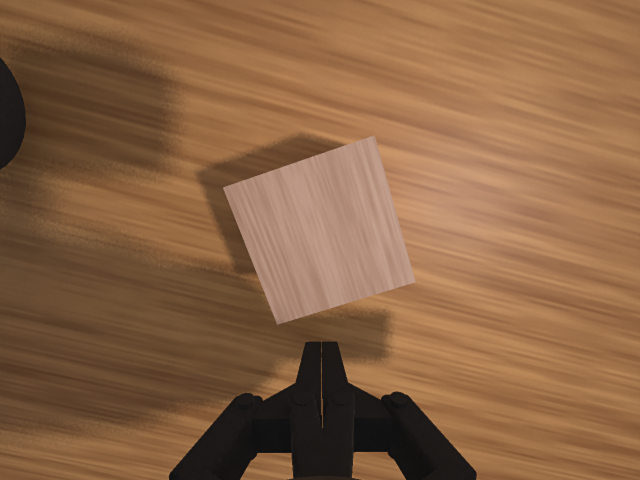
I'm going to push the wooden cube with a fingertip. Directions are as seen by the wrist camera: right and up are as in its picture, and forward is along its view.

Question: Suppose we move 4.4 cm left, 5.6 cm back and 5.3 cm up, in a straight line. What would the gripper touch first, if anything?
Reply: The wooden cube
